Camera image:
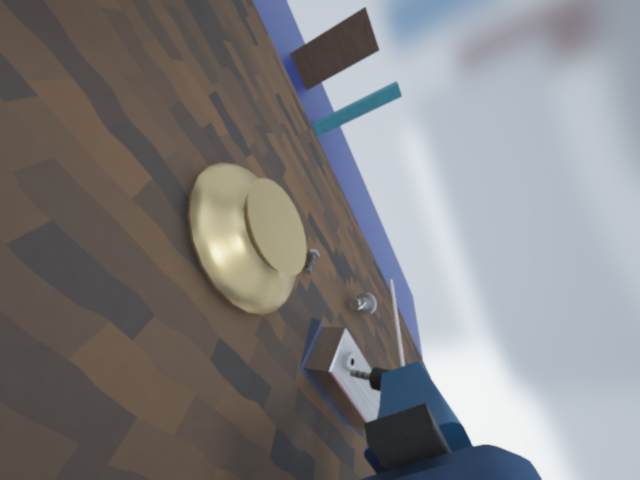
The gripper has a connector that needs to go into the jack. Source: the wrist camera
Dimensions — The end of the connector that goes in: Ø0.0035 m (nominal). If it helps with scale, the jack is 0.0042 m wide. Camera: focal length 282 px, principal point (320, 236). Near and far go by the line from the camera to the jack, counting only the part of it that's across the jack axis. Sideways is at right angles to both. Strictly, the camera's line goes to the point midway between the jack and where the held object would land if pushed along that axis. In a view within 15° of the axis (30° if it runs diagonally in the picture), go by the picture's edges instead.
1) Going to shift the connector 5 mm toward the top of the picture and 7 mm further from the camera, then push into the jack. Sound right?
Not yet. Tilt the connector's rear end 4° toward the top of the picture and 7° further from the camera, pivoting on its leading end. Then make that move, and slide it straight in.
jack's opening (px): (352, 361)
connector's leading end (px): (351, 372)
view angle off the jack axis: 61°
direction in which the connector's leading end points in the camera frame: [-0.73, 0.13, 0.67]
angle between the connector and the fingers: 56°
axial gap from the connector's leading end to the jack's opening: 4 mm
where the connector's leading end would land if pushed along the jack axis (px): (345, 371)
